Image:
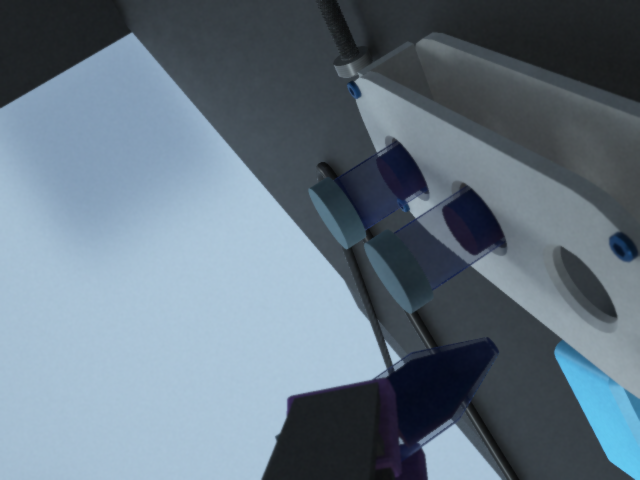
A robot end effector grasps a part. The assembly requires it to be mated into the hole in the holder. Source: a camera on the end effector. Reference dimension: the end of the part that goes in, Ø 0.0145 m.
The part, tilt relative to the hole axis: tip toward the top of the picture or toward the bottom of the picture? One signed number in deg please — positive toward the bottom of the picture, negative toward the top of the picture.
-0.6
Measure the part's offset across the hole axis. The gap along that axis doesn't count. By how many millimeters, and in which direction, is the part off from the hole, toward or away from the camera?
6 mm away from the camera
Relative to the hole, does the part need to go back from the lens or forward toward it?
Forward toward the lens, 6 mm.
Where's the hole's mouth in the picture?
(578, 288)
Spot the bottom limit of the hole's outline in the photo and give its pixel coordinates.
(608, 326)
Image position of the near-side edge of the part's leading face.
(494, 343)
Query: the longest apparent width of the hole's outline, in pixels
96
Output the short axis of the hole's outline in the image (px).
34
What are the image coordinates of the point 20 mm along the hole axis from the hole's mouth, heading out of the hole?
(486, 351)
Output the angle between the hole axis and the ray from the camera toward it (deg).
68.9
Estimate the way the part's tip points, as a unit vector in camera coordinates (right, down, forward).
[0.83, -0.54, 0.12]
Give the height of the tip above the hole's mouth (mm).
17
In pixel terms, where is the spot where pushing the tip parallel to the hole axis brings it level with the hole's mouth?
(567, 293)
